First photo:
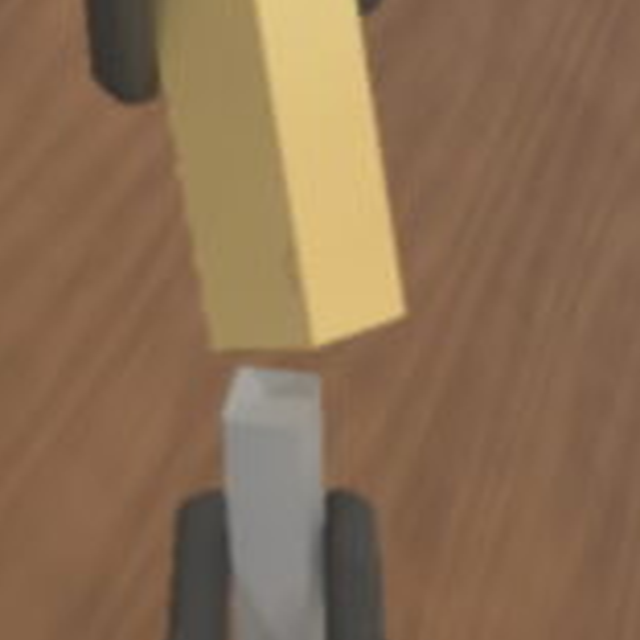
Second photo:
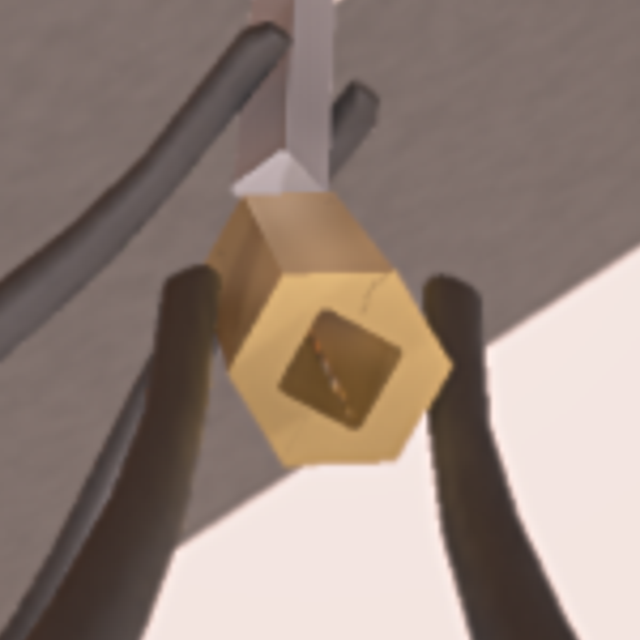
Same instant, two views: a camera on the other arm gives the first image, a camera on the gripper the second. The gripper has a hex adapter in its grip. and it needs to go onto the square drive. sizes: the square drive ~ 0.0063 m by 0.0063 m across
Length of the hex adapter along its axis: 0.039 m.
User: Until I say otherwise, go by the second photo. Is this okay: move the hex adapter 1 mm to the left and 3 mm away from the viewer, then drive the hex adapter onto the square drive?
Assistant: Not yet. That move goes the wrong way. Swing the hex adapter's rear end 6 degrees to the left and 23 degrees away from the viewer, pivoting on its leading end. Turn it 19 degrees clockwise, as seen from its rear end. Move the hex adapter 1 mm to the left and 3 mm toward the viewer. Then guide it straight on.
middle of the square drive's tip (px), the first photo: (271, 397)
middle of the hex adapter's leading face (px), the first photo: (304, 322)
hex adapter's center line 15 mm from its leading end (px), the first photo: (269, 117)
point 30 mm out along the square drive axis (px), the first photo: (256, 47)
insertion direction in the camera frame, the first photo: [0.03, 0.80, 0.60]
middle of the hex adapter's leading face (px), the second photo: (288, 270)
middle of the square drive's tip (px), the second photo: (279, 192)
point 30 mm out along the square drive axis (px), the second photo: (265, 392)
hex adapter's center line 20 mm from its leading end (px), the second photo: (312, 316)
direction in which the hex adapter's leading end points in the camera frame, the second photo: [-0.10, -0.10, 0.99]
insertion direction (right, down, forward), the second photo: [0.02, -0.48, 0.88]
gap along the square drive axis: 8 mm
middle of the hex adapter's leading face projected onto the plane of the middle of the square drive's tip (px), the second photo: (291, 220)
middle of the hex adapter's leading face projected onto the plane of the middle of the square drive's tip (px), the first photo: (306, 410)
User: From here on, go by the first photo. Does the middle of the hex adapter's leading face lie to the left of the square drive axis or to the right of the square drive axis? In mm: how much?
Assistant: right, 3 mm
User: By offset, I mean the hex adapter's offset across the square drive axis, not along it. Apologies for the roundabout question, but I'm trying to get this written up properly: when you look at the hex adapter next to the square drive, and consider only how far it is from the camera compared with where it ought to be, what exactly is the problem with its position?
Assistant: It's too close to the camera
